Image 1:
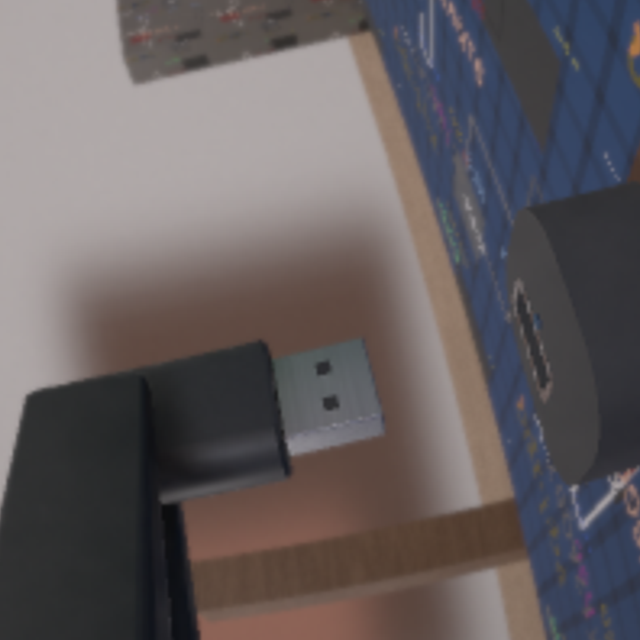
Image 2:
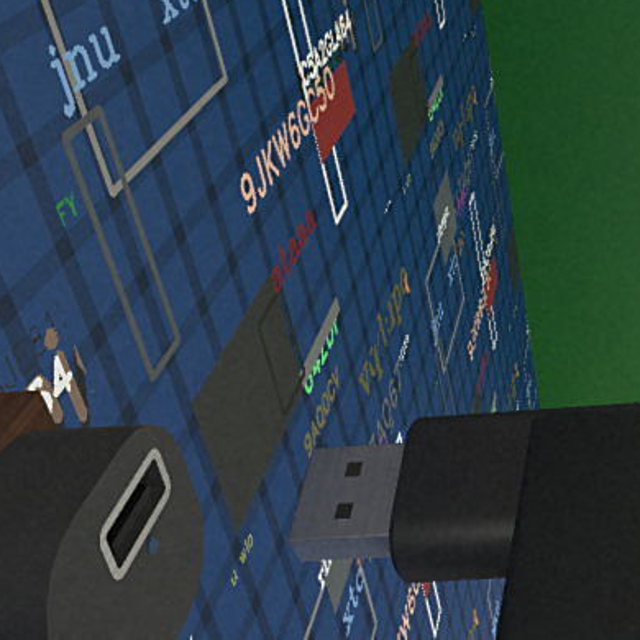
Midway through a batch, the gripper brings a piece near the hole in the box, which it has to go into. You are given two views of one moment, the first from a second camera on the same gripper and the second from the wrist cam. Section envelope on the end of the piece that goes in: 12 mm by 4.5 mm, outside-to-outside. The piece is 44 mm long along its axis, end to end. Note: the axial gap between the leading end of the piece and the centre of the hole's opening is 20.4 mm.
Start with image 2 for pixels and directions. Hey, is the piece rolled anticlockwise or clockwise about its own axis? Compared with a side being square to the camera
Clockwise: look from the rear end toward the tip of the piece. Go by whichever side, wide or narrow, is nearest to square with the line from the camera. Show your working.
Across its tip, its midline runs from (293, 552) to (318, 458)
Square to the camera, that would run from (304, 559) to (307, 449)
So it's rolled about 33° clockwise
So: Clockwise
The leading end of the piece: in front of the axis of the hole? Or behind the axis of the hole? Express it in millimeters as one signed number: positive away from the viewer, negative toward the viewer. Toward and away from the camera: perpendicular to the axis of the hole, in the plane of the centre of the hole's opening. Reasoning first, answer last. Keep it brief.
Image 2: tip at (306, 503), hole at (137, 511)
Image 1: tip at (374, 384), hole at (532, 339)
Let g be the gap along the axis, d the offset away from image 2's camera, and s the offset downward in image 2
s ≈ 0.0 mm
In image 2 it looks 17.5 mm out along the axis: 0.88 g + 0.48 d = 17.5
In image 1 it looks 0.9 mm across the axis (down is positive): -0.92 d + 0.38 s = 0.9
Solving: g = 20.4 mm, d = -1.0 mm
So: -1.0
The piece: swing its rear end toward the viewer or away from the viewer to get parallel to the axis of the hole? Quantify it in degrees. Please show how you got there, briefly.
Tip at (306, 503)
20 mm back along its center line: (478, 493)
If it were straight, that would be at (480, 496)
The difference has a component of 1.4 px toward the viewer
At about 1.75 px/mm, that's 1.4 / 1.75 = 0.8 mm
Its rear end leans asin(0.8 / 20) = 2° that way, so its tip points away from the viewer
So: Away, 2 degrees
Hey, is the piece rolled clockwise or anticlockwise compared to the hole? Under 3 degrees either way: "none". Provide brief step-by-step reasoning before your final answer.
Across its tip, its midline runs from (293, 552) to (318, 458)
Matched to the hole, that would run from (289, 544) to (321, 466)
So it's rolled about 14° anticlockwise
So: Anticlockwise
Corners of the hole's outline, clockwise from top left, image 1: (520, 285), (549, 378), (542, 394), (515, 304)
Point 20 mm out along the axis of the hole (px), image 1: (376, 376)
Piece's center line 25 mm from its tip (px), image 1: (177, 429)
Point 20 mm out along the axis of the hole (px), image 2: (306, 504)
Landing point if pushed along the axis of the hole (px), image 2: (132, 511)
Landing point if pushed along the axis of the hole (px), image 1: (532, 347)
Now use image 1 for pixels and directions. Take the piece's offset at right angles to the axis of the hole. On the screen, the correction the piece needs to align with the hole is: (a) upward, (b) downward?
(a) upward
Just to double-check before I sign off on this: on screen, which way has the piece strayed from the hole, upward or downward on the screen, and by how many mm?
Downward, 0.9 mm
